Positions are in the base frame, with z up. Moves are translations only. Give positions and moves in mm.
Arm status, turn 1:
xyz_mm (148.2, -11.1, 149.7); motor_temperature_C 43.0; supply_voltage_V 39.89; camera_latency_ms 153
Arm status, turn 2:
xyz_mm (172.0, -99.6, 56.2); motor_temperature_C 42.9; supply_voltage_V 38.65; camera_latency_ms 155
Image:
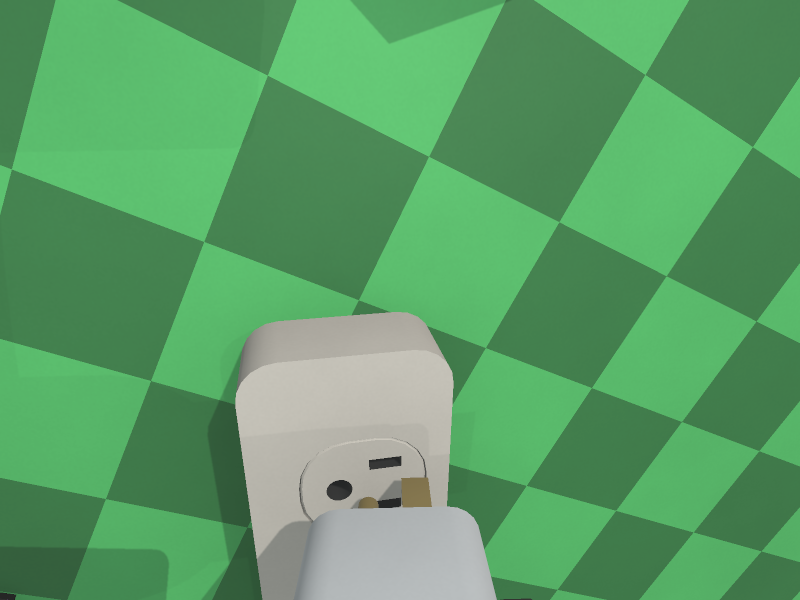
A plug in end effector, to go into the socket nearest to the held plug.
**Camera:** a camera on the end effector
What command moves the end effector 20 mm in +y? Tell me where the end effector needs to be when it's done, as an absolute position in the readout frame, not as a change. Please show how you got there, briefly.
Now at (172.0, -99.6, 56.2)
Move by (0.0, 20.0, 0.0)
x: 172.0 + 0.0 = 172.0
y: -99.6 + 20.0 = -79.6
z: 56.2 + 0.0 = 56.2
Final answer: (172.0, -79.6, 56.2)

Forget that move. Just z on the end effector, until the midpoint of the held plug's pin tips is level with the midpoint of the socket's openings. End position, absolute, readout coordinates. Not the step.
(172.0, -99.6, 53.4)
